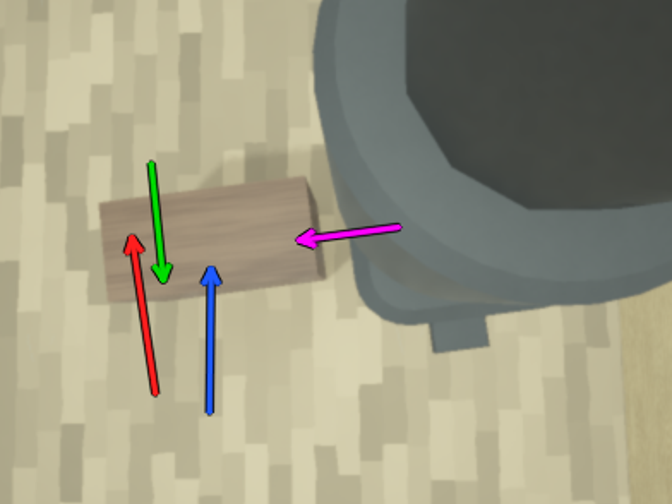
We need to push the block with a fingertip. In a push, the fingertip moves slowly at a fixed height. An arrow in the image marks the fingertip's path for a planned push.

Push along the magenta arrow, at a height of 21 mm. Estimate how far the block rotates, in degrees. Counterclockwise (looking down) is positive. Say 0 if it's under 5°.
0
